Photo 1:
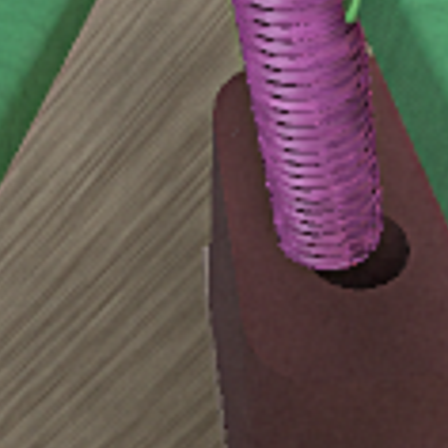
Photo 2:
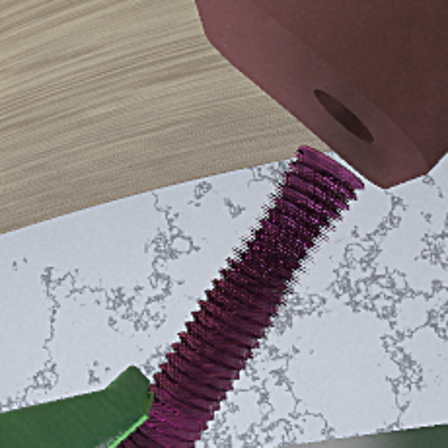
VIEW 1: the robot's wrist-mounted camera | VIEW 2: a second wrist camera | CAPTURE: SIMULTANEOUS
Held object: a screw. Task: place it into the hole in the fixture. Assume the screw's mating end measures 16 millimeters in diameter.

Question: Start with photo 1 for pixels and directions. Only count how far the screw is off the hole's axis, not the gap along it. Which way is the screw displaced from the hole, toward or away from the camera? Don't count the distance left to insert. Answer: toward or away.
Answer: toward
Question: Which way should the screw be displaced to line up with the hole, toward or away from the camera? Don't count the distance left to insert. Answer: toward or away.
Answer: away
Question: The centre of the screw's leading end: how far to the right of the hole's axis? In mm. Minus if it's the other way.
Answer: -4.1
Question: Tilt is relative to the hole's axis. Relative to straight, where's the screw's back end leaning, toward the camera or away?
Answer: It's leaning toward the camera.
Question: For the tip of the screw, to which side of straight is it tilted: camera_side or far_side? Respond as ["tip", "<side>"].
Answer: ["tip", "far_side"]
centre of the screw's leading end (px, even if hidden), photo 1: (331, 229)
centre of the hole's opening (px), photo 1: (356, 247)
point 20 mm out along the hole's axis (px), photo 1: (368, 164)
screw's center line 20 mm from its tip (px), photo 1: (318, 142)
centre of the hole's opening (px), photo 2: (344, 116)
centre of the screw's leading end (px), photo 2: (333, 164)
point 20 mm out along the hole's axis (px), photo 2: (277, 186)
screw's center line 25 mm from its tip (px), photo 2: (264, 268)
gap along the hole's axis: 9.6 mm
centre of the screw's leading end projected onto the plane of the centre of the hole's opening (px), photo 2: (365, 131)
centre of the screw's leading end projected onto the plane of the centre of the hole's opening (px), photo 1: (326, 267)
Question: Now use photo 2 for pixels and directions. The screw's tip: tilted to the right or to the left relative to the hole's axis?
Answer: left
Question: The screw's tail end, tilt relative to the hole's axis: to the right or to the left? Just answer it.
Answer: right
